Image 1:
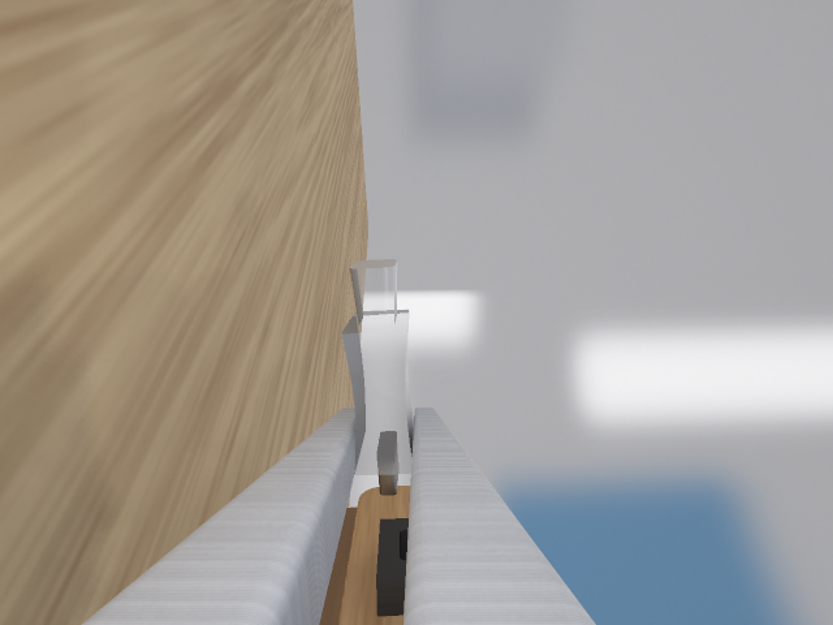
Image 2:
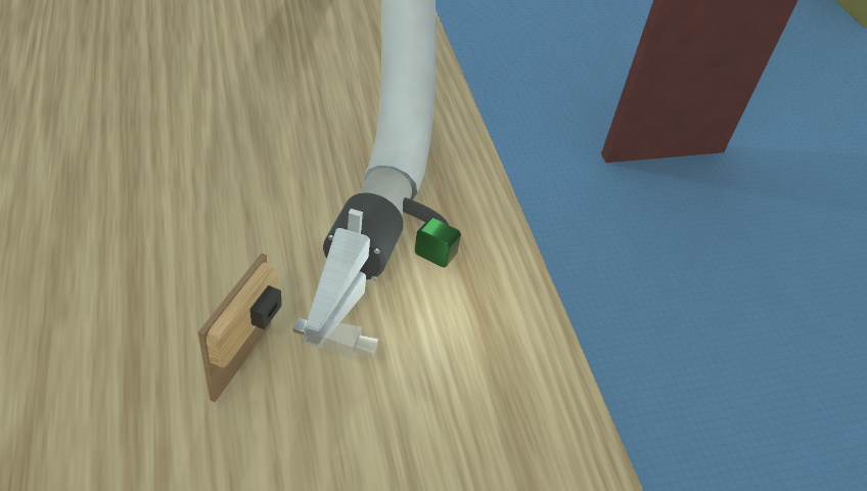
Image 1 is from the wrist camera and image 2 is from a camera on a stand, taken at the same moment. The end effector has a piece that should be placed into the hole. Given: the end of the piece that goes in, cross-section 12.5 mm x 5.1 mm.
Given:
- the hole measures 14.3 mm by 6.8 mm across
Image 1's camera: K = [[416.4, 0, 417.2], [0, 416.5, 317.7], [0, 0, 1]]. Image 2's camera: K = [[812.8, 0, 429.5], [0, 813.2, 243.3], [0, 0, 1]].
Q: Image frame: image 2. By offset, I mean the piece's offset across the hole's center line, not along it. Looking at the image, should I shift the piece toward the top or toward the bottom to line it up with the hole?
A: Shift it toward the top of the image.
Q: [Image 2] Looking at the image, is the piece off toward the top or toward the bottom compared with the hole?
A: It's off toward the bottom of the image.
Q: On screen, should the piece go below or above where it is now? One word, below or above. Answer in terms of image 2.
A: above
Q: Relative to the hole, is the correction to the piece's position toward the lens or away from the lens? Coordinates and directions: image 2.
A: Toward the lens
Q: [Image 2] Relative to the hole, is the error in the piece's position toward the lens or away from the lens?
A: Away from the lens
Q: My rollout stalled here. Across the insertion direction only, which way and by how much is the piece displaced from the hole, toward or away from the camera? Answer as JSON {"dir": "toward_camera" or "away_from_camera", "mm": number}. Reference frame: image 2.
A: {"dir": "away_from_camera", "mm": 5}
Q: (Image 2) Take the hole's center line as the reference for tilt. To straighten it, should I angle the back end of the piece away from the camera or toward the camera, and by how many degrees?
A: Toward the camera, 6 degrees
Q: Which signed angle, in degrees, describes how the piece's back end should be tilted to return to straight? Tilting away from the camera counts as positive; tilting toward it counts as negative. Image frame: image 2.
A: -6°
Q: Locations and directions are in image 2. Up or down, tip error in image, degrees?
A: Down 6°
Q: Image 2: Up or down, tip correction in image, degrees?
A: Up 6°
